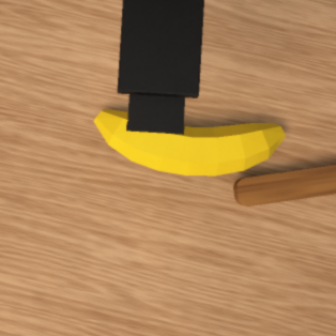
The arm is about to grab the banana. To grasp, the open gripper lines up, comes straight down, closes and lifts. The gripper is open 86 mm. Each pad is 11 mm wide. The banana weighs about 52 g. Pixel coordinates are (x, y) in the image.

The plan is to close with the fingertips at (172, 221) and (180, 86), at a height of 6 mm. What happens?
It's held firmly, and lifts cleanly.
